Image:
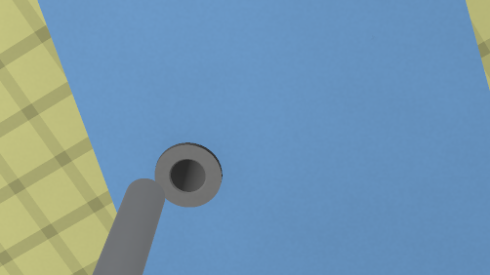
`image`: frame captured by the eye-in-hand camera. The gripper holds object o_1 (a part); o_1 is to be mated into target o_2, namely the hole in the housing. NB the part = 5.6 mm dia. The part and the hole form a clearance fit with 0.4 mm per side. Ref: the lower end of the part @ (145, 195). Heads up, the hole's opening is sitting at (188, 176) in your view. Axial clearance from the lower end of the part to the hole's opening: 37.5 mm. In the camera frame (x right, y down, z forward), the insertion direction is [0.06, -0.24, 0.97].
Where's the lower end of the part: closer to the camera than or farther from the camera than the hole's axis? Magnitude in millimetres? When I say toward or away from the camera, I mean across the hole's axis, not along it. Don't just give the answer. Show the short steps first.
Leading end at (145, 195), hole at (188, 176)
Gap along the axis ≈ 37.5 mm
Pushed straight in, it lands at (177, 106)
Its miss has a component of 64.2 px closer to the camera
Scale that way ≈ 5.14 px/mm
Offset = 64.2 / 5.14 = 12.5 mm
Answer: closer, 12.5 mm
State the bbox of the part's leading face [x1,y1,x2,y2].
[129, 179, 162, 210]
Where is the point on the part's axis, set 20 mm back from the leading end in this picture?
(120, 266)
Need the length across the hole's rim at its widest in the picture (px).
35 px
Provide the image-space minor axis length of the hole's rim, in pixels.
32 px
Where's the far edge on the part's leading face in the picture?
(141, 210)
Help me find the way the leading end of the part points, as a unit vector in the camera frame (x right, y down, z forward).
[0.06, -0.24, 0.97]
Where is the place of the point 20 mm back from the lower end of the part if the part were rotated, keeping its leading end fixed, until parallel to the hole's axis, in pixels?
(120, 266)
